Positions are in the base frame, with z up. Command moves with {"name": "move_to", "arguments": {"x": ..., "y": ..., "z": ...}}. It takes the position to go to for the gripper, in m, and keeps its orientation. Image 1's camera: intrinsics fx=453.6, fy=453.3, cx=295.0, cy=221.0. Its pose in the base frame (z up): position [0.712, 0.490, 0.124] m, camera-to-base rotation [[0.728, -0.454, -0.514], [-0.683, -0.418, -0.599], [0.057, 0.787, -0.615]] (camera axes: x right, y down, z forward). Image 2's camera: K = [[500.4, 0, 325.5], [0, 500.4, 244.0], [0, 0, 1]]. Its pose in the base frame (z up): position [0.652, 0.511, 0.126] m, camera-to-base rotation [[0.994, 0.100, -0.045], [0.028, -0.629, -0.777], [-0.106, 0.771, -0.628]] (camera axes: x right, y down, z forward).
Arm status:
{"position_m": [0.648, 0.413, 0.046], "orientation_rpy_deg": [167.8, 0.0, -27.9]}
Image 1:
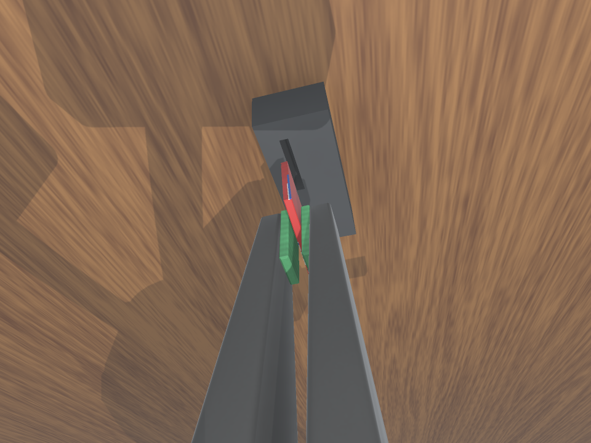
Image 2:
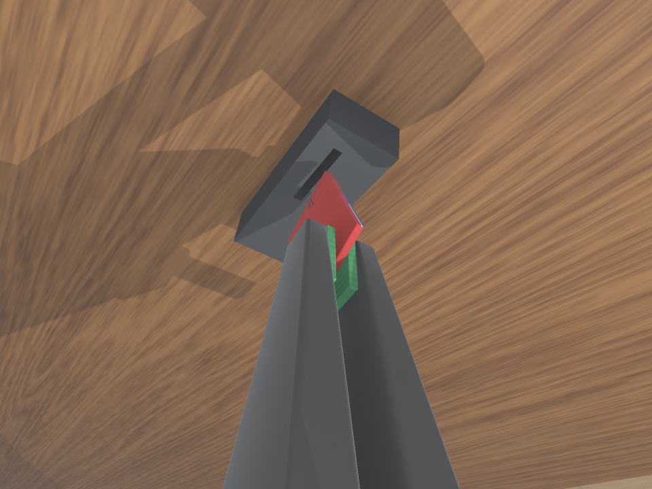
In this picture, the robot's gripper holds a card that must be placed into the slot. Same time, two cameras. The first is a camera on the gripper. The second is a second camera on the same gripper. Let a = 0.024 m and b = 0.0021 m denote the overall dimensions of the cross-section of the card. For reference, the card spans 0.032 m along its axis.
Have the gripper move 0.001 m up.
{"name": "move_to", "arguments": {"x": 0.648, "y": 0.413, "z": 0.047}}

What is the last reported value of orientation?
[167.8, 0.0, -27.9]
